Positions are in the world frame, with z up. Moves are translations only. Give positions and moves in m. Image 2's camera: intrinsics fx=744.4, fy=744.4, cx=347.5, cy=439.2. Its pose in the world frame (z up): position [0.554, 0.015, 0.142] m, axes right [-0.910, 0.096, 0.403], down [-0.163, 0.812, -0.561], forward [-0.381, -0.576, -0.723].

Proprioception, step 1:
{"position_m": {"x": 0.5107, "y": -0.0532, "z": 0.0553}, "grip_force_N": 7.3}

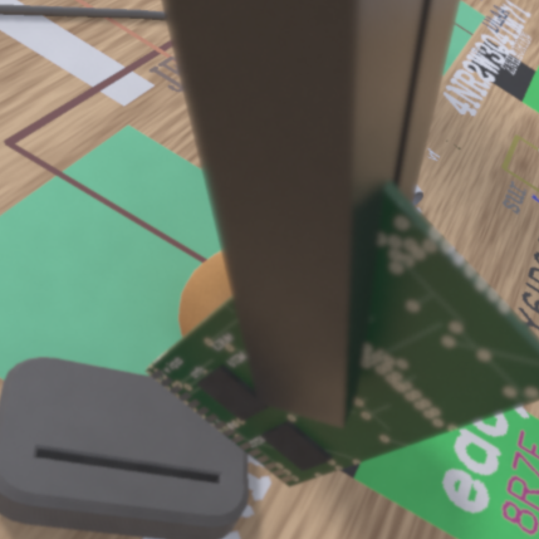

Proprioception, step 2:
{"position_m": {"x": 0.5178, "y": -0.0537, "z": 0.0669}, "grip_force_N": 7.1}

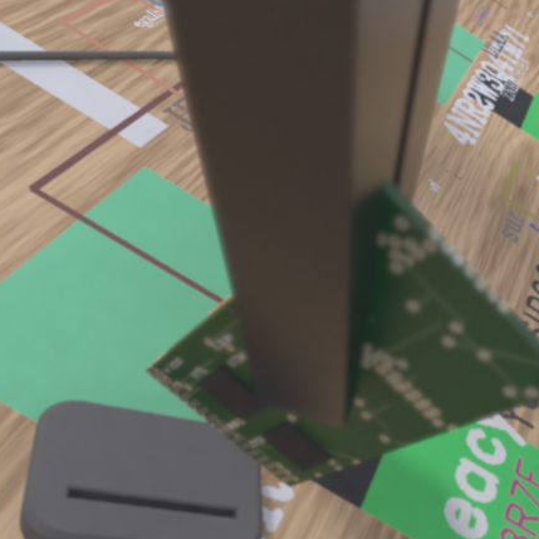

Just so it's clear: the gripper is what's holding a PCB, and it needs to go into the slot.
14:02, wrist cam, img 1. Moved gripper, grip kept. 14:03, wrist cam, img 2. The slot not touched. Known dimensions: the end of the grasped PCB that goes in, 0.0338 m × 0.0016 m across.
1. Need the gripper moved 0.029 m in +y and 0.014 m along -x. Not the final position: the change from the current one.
{"x": -0.0140, "y": 0.0290, "z": 0.0000}
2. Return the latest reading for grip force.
7.1 N
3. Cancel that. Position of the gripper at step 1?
{"x": 0.5107, "y": -0.0532, "z": 0.0553}
